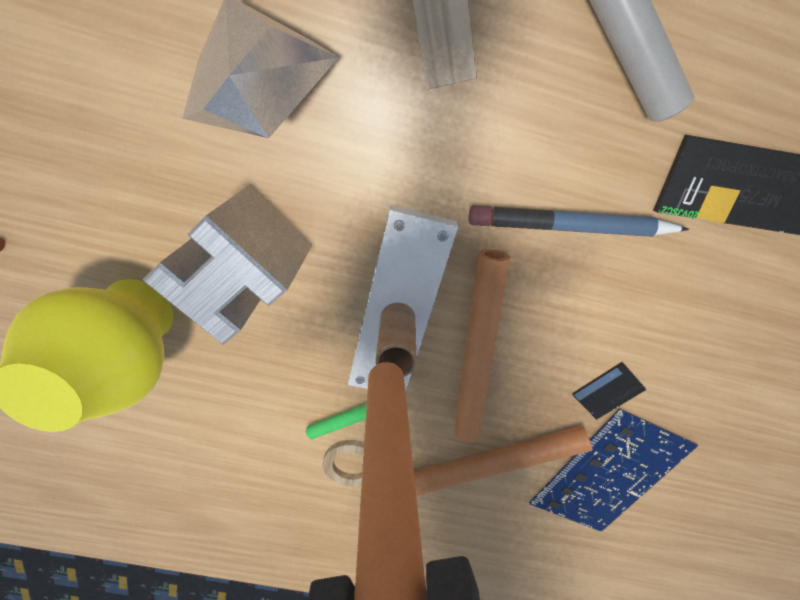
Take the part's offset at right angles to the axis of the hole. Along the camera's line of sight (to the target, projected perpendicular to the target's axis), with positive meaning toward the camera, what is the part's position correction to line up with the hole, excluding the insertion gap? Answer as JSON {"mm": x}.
{"mm": 1.1}

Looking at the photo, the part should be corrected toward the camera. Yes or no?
Yes

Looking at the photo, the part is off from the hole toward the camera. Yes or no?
No

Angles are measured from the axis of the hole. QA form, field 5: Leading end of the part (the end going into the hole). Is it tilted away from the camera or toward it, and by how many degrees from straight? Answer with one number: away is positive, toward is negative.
10°

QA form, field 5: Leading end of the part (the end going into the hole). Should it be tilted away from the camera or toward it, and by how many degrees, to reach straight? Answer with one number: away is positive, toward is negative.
-10°

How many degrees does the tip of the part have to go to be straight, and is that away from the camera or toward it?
10°, toward the camera

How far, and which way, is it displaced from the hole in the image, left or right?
3.6 mm left

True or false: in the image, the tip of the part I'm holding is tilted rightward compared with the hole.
False
